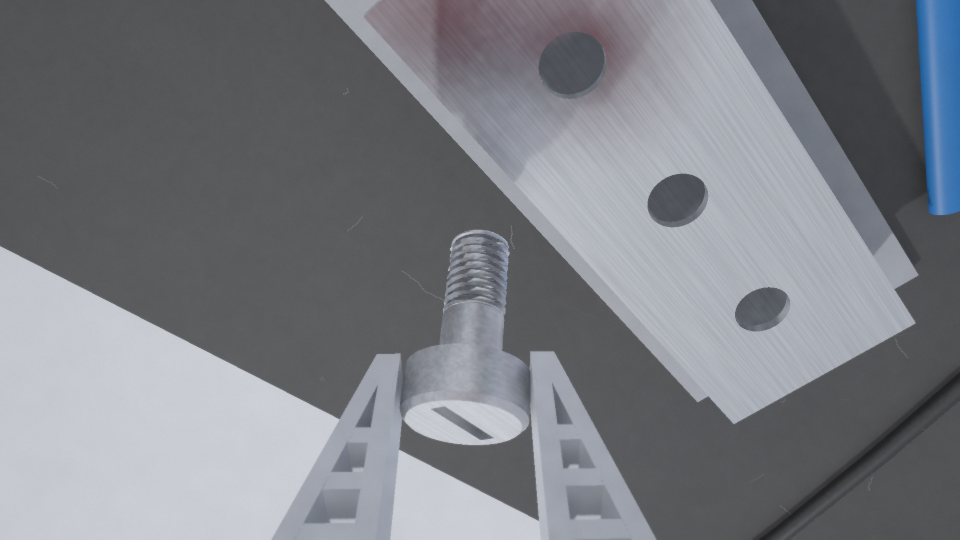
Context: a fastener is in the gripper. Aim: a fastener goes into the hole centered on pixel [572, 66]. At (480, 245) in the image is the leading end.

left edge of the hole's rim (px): (539, 74)
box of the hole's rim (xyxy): [538, 31, 606, 98]
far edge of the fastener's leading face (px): (488, 261)
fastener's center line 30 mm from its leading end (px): (467, 382)
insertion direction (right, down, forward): [-0.05, -0.55, 0.83]
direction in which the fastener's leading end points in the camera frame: [0.08, -0.84, 0.54]
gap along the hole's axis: 12 mm
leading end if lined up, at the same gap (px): (582, 88)
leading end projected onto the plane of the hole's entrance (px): (477, 215)
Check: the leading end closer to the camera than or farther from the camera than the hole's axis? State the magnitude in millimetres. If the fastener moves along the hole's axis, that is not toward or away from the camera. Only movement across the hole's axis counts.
farther, 27 mm
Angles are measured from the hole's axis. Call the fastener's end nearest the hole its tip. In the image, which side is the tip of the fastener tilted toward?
Right
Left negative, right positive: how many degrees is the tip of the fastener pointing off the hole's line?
12°
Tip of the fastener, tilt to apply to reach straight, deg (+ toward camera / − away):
-22°
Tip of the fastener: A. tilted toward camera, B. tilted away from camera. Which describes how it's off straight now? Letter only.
A
